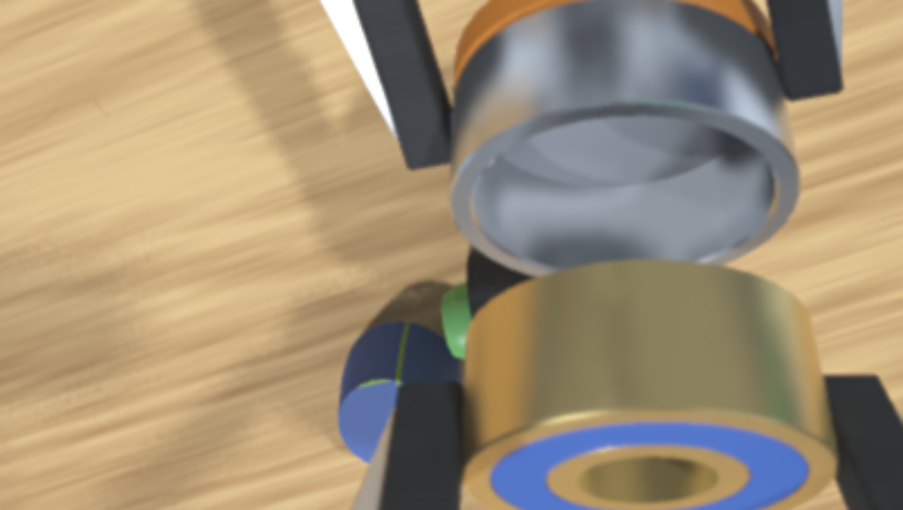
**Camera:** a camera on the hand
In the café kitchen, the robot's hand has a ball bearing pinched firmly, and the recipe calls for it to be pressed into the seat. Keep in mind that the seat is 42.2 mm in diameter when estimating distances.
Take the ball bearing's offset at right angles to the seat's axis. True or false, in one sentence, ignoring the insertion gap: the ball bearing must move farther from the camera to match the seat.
True, it must move farther from the camera.
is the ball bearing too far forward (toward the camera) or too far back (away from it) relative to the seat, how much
too far forward, 6.6 mm
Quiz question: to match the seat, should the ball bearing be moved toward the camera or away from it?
Away from it
